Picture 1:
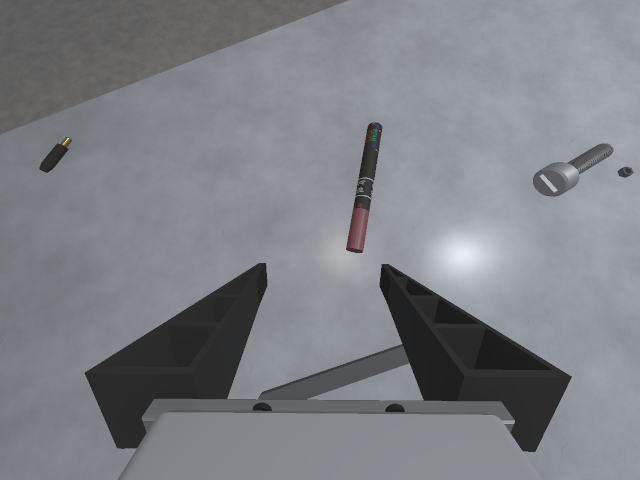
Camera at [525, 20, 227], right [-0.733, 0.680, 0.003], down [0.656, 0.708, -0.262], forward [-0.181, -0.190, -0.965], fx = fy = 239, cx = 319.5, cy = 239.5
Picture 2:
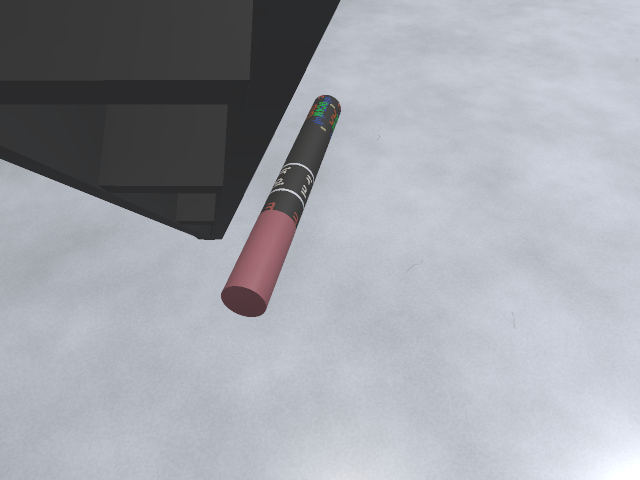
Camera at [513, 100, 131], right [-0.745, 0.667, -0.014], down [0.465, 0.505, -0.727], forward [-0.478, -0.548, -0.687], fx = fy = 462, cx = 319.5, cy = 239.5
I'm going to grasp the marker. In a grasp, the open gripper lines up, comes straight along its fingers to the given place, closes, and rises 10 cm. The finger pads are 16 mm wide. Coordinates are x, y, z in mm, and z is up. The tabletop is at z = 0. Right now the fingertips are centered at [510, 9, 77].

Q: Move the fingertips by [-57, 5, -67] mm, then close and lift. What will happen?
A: It's held firmly, and lifts cleanly.

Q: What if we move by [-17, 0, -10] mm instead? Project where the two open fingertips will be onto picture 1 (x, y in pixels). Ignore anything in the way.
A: [289, 259] and [393, 259]

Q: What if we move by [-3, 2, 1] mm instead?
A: [272, 273] and [386, 274]

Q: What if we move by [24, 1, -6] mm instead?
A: [240, 303] and [353, 304]

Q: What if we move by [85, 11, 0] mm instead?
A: [160, 394] and [289, 395]
